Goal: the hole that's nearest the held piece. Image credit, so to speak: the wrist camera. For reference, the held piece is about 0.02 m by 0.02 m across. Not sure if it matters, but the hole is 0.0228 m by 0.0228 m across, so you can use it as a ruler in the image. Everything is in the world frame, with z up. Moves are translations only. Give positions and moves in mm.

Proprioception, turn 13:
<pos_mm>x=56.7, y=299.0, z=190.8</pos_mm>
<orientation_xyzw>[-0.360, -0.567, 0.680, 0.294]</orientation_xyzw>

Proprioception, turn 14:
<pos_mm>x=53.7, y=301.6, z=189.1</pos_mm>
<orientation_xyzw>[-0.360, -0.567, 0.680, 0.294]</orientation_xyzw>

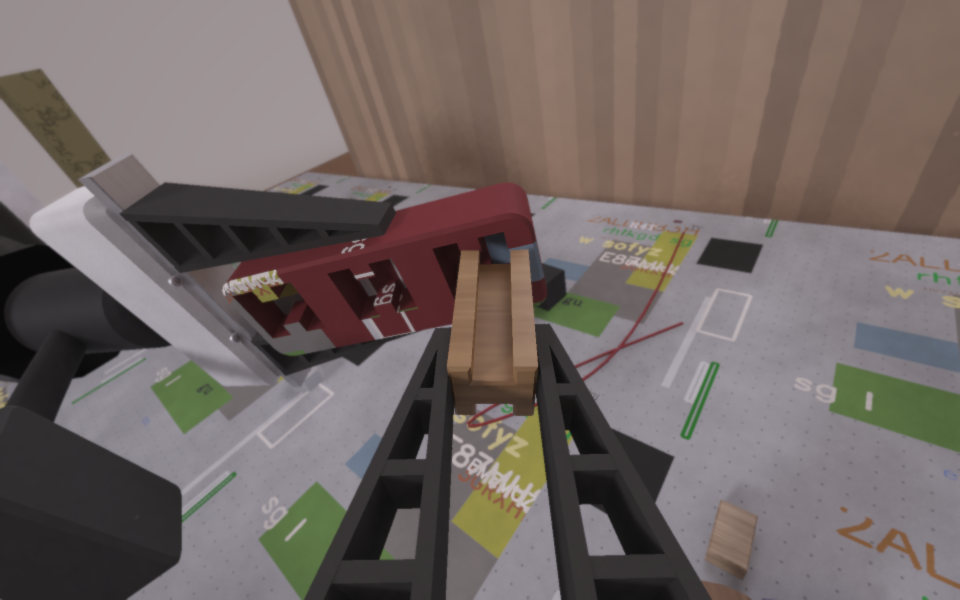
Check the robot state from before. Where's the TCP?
x=53.7, y=301.6, z=189.1

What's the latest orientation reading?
[-0.360, -0.567, 0.680, 0.294]

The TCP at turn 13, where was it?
x=56.7, y=299.0, z=190.8
